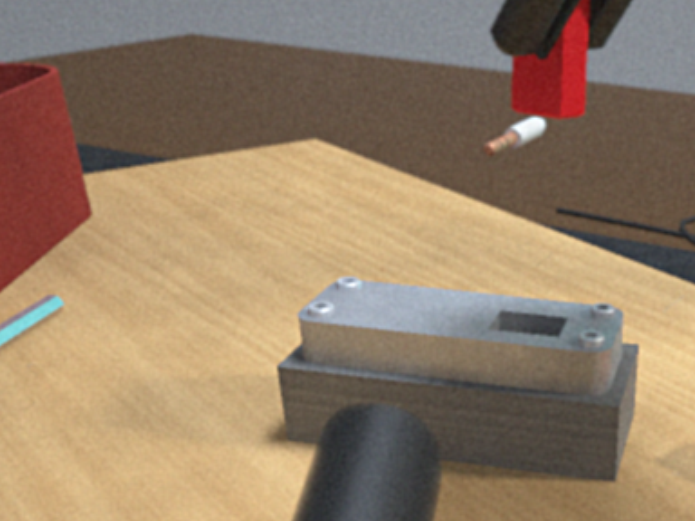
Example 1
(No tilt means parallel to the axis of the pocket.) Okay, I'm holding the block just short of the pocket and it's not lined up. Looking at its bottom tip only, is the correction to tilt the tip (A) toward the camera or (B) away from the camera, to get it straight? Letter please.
B

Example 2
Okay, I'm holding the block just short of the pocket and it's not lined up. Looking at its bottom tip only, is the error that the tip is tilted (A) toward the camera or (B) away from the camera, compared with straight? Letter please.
A

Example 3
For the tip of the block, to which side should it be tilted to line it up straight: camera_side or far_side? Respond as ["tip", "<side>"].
["tip", "far_side"]

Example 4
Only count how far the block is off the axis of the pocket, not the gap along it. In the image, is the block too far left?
No
